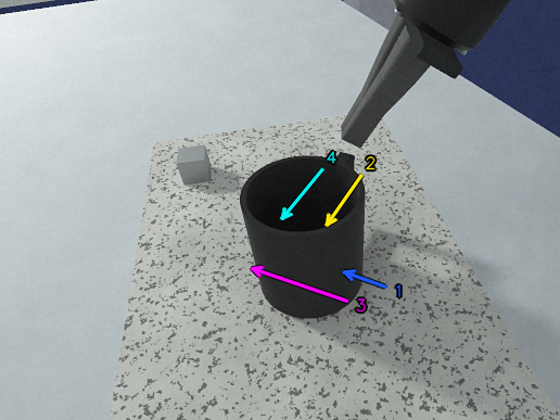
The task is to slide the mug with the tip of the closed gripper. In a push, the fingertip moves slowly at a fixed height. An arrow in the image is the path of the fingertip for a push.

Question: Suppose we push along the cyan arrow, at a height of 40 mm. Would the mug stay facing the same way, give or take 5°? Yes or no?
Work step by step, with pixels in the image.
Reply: The push goes from [322, 169] to [282, 218].
In the image, it goes mostly down.
The center of mass is at [312, 237]. Projected to the push's height, it's at [311, 232].
The push's line passes left of the center of mass.
Pushing down, left of the center of mass, turns it counterclockwise.
Answer: No
